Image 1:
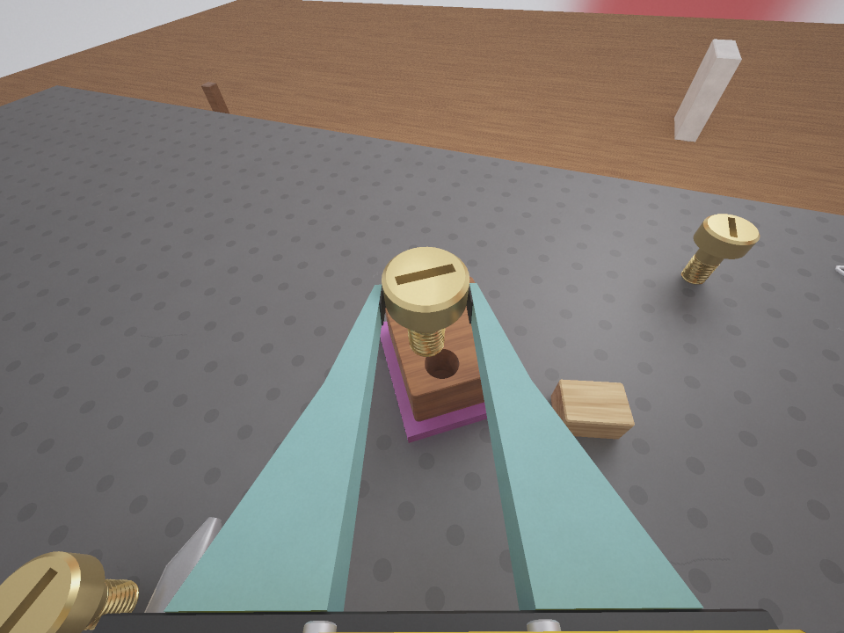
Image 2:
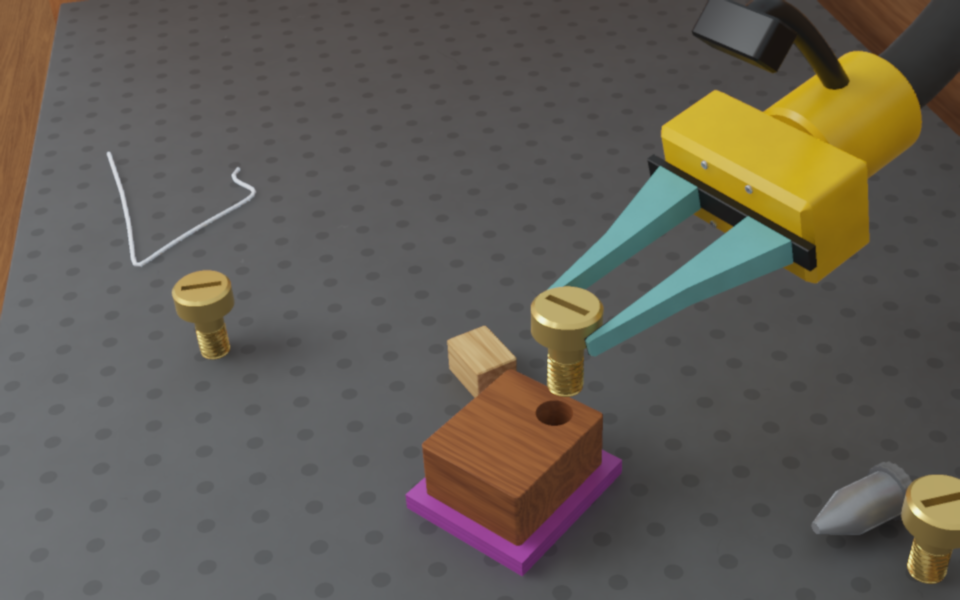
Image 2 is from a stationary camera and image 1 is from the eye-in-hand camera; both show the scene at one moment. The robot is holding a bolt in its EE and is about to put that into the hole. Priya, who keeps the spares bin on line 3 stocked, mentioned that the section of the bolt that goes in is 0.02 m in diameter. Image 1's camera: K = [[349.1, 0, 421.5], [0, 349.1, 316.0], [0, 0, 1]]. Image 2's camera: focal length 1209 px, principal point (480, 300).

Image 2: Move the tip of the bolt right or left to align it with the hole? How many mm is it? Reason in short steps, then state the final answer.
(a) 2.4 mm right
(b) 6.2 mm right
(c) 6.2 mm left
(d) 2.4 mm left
Tip at (565, 386), hole at (554, 412)
Gap along the axis ≈ 25.2 mm
Pushed straight in, it lands at (565, 420)
Its miss has a component of 11.1 px right
Scale that way ≈ 1.78 px/mm
Offset = 11.1 / 1.78 = 6.2 mm
Answer: c

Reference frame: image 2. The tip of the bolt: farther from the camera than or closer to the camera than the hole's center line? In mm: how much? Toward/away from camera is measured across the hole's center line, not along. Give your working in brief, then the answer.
Image 2: tip at (565, 386), hole at (554, 412)
Image 1: tip at (426, 342), hole at (441, 363)
Let g be the gap along the axis, d the offset away from image 2's camera, and s the offset to the right in image 2
s ≈ 6.2 mm
In image 2 it looks 14.4 mm out along the axis: 0.73 g + 0.68 d = 14.4
In image 1 it looks 11.5 mm out along the axis: 0.51 g - 0.5 d - 0.7 s = 11.5
Solving: g = 25.2 mm, d = -5.9 mm
Answer: 5.9 mm closer

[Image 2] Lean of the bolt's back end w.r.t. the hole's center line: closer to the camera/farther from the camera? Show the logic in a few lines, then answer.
Tip at (565, 386)
50 mm back along its center line: (567, 312)
If it were straight, that would be at (565, 314)
The difference has a component of 2.4 px farther from the camera
At about 1.18 px/mm, that's 2.4 / 1.18 = 2.0 mm
Its back end leans asin(2.0 / 50) = 2° that way, so its tip points closer to the camera
Answer: Farther

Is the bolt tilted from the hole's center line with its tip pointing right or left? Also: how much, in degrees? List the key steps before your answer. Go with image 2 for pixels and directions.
Tip at (565, 386)
50 mm back along its center line: (567, 312)
If it were straight, that would be at (565, 314)
The difference has a component of 1.5 px right
At about 1.91 px/mm, that's 1.5 / 1.91 = 0.8 mm
Its back end leans asin(0.8 / 50) = 1° that way, so its tip points left
Answer: 1° left
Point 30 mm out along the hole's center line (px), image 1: (441, 335)
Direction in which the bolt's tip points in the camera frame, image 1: [0.02, 0.59, 0.81]
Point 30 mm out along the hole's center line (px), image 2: (554, 372)
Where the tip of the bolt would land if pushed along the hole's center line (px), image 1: (427, 365)
